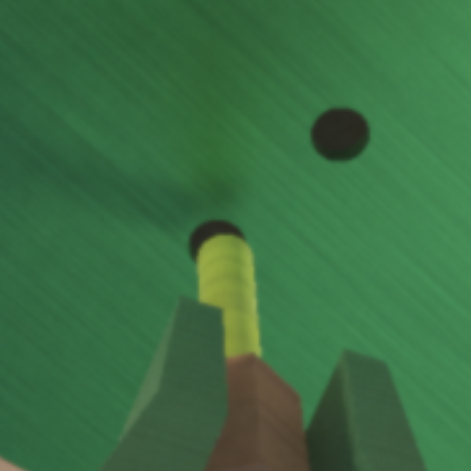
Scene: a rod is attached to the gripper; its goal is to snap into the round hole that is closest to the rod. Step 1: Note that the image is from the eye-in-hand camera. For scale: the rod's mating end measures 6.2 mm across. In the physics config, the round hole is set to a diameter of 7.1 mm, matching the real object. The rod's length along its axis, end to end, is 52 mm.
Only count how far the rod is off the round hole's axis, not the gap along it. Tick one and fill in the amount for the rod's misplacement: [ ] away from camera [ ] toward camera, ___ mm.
Toward camera, 2.5 mm
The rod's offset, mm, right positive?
0.9 mm
